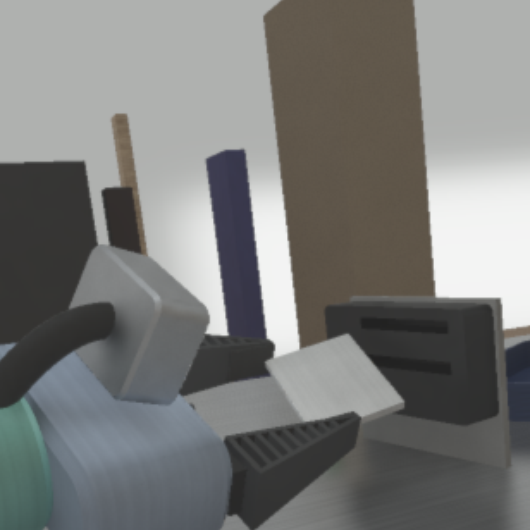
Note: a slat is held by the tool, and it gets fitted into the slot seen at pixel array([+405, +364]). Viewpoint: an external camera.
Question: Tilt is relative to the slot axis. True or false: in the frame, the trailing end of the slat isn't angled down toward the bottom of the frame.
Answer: False

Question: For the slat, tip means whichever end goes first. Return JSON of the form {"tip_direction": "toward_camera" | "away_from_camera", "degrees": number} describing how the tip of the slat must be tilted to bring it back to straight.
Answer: {"tip_direction": "away_from_camera", "degrees": 20}

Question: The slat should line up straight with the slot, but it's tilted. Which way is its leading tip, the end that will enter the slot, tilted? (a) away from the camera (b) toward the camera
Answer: b

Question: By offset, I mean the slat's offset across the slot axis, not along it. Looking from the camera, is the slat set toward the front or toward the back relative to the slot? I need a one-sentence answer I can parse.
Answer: It is set toward the back.

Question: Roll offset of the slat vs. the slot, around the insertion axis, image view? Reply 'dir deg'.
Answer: cw 25

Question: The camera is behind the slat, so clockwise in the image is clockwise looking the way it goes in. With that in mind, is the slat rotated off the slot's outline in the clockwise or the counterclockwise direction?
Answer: It's rotated off in the clockwise direction.

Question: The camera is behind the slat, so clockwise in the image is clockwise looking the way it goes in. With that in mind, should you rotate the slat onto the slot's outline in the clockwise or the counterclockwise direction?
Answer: Rotate it in the counterclockwise direction.
